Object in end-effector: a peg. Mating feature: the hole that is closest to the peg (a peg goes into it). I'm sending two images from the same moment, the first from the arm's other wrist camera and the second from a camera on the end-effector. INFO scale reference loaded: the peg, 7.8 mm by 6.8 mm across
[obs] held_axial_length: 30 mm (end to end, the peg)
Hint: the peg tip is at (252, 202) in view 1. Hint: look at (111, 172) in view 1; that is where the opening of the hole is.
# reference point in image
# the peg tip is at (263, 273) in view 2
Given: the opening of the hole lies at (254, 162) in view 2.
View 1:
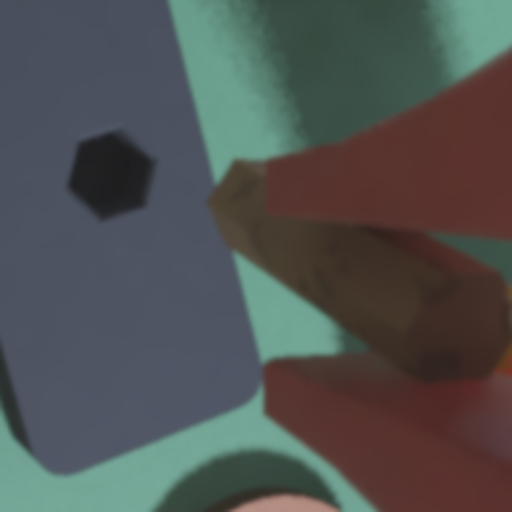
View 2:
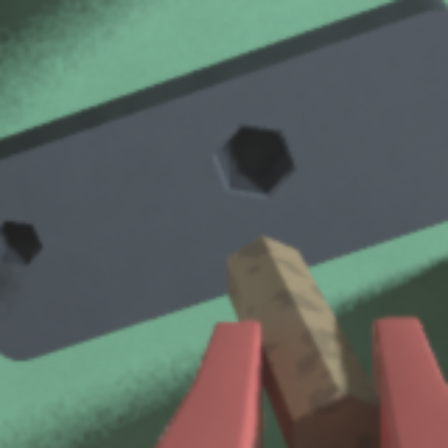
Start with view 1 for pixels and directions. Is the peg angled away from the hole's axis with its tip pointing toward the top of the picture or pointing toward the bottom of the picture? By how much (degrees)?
Up, 9°

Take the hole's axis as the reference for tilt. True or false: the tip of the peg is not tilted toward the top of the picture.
False

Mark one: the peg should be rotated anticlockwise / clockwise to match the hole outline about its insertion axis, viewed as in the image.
anticlockwise

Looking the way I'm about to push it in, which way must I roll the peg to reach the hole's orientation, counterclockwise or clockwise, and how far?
Counterclockwise, 17°.

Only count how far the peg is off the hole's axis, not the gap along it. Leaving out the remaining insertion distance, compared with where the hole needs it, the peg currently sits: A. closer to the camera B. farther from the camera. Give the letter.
B

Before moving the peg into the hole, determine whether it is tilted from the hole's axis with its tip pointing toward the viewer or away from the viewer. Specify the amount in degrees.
Toward, 2°

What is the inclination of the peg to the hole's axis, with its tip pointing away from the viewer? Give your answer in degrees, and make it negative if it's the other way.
-2
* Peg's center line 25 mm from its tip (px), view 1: (420, 303)
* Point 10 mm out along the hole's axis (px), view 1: (145, 179)
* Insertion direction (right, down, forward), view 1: [-0.41, -0.06, 0.91]
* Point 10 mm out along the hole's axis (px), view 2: (255, 192)
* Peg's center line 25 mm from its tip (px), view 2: (324, 405)
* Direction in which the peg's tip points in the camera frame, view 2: [-0.20, -0.36, 0.91]
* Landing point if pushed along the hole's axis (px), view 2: (255, 157)
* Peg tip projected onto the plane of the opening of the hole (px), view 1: (117, 174)

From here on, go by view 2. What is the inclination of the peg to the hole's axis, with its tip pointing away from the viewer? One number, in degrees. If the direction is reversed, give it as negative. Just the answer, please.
0

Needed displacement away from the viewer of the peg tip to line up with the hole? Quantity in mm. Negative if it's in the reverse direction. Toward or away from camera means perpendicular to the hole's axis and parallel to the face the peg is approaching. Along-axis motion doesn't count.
1
